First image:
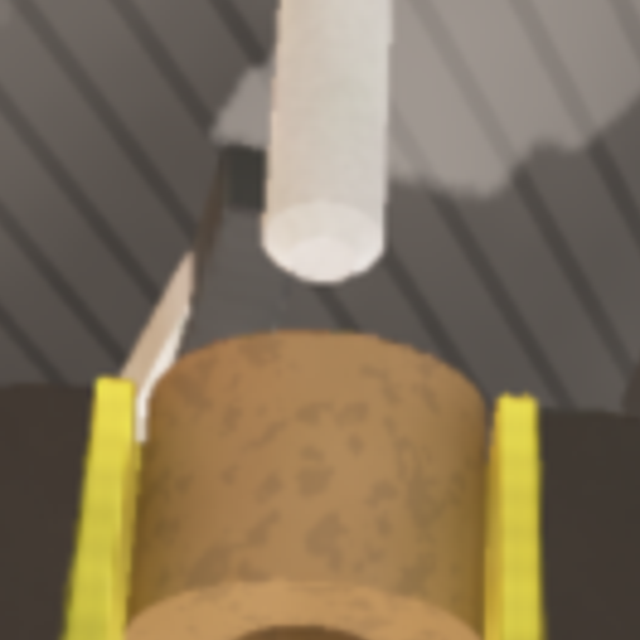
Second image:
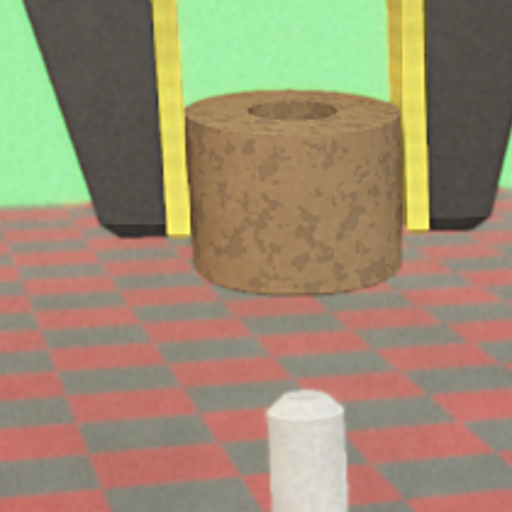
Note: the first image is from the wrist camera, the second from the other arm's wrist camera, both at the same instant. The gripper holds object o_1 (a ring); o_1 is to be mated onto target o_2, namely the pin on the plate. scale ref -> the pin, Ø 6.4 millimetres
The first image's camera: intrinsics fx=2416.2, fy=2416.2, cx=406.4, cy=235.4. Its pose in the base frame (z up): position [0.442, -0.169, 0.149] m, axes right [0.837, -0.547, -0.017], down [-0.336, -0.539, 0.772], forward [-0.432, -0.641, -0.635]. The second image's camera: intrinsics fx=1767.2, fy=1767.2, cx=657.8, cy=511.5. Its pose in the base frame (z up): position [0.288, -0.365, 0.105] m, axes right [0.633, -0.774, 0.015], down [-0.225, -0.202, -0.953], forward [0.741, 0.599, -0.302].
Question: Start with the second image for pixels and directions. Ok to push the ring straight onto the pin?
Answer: Not yet. Tilt the ring's tail end 7.5° to the far side, pivoting on its leading end. Move the ring 0.1 cm to the near side. Then guide it straight on.
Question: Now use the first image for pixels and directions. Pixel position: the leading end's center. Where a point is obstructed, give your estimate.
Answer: (317, 411)
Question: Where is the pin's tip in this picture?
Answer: (322, 260)
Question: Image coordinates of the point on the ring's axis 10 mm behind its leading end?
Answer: (307, 596)
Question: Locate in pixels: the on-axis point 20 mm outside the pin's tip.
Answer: (306, 583)
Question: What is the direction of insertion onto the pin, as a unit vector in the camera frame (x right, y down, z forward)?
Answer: [0.02, -0.77, 0.63]
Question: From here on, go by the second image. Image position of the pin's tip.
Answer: (304, 395)
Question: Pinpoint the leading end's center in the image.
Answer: (299, 265)
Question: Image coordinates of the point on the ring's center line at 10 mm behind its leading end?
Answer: (294, 146)
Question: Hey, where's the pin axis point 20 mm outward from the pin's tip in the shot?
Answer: (293, 155)
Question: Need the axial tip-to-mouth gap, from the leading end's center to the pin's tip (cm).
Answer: 1.1
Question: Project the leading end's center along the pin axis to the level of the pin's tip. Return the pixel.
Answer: (305, 391)
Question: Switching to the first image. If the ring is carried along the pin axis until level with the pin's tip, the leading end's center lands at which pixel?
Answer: (325, 244)
